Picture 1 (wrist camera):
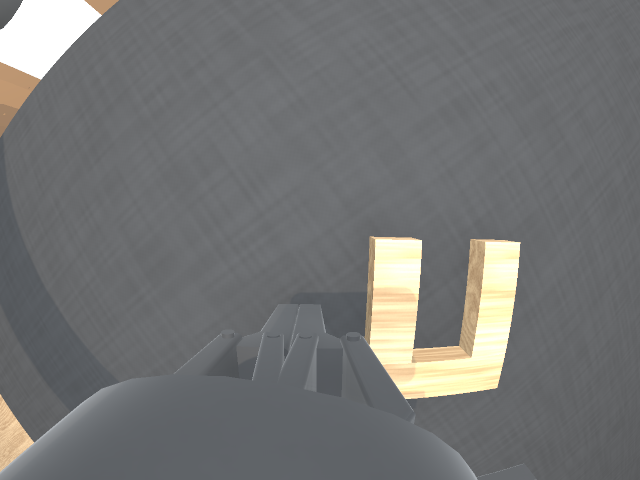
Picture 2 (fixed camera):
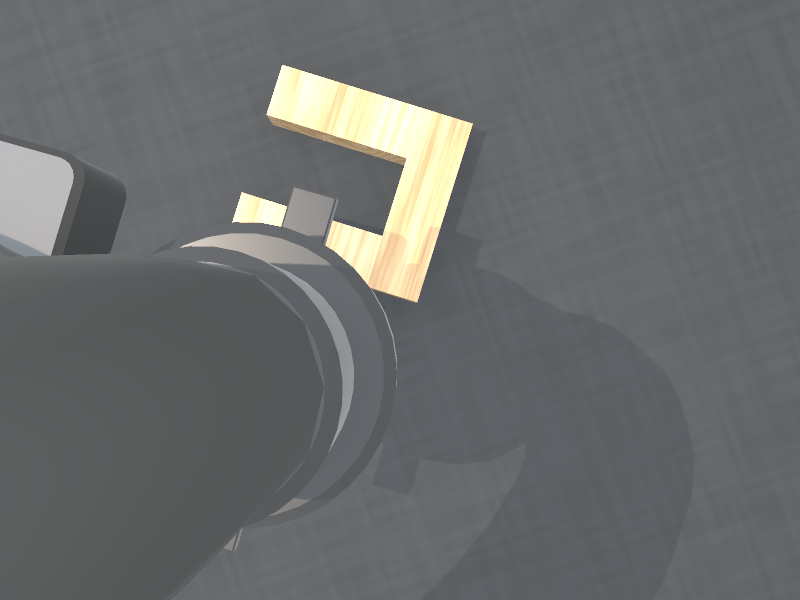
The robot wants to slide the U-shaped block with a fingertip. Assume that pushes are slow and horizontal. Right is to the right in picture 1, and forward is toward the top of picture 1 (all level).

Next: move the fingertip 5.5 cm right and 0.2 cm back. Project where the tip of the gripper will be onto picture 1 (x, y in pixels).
(414, 329)

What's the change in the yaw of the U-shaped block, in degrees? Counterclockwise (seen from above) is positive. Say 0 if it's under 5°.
0

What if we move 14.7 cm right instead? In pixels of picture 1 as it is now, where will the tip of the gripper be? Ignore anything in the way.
(557, 310)

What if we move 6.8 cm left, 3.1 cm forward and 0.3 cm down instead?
(164, 259)
